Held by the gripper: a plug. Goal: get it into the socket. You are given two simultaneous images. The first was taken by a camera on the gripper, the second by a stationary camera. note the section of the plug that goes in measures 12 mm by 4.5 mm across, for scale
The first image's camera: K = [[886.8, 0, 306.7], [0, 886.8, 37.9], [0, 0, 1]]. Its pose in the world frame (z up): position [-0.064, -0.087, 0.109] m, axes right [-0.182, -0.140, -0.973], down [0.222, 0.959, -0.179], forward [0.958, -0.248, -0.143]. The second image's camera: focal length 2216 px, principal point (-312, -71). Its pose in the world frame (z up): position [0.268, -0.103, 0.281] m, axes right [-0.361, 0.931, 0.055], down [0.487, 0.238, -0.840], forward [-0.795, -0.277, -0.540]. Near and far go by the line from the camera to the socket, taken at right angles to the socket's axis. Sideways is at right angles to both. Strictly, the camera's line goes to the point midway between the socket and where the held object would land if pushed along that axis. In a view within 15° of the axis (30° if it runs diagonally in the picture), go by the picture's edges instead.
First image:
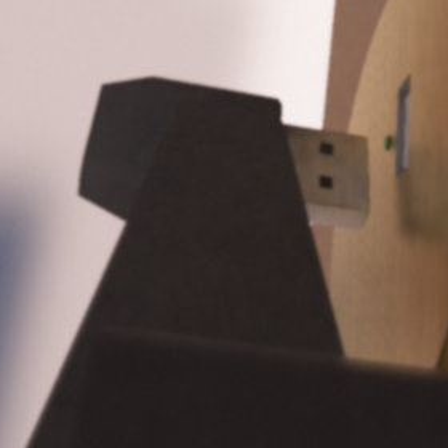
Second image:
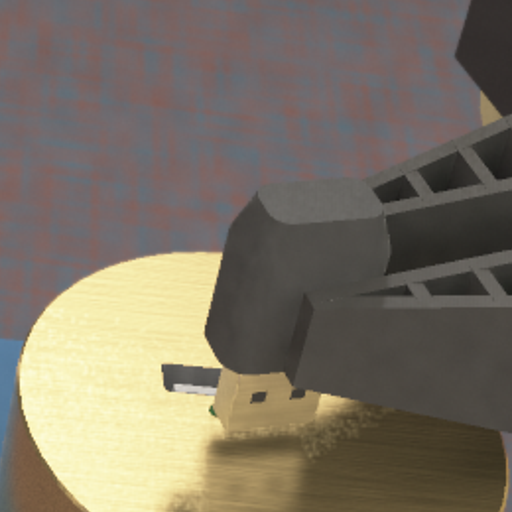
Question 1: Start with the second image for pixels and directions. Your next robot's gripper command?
Roll the plug 15.5° clockwise, as seen from its tail end. Shift the plug 7.1 mm to the left and 6.1 mm away from the viewer. Then guide it straight in.
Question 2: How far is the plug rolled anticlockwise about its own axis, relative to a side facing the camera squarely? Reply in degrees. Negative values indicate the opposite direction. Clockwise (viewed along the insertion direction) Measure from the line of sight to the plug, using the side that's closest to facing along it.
+33.0
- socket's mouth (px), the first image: (402, 126)
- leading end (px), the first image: (364, 182)
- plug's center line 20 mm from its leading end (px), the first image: (211, 157)
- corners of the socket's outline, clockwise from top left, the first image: (410, 71), (407, 166), (394, 181), (397, 89)
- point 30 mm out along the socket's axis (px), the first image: (162, 84)
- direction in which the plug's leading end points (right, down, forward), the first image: [0.97, 0.18, 0.14]
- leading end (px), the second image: (262, 415)
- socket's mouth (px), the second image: (211, 381)
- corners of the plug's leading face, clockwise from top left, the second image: (211, 407), (299, 398), (313, 423), (224, 432)
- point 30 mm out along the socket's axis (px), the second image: (256, 203)
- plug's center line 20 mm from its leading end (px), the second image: (294, 296)
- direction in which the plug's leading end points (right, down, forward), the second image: [-0.05, 0.84, 0.54]
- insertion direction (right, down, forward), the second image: [-0.05, 0.84, 0.54]
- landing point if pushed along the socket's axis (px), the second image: (258, 429)
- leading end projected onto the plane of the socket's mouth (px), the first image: (383, 185)
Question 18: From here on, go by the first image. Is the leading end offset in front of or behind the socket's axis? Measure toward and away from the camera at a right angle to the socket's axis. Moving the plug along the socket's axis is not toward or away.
behind
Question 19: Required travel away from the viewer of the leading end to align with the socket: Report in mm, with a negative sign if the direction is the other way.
-5.1
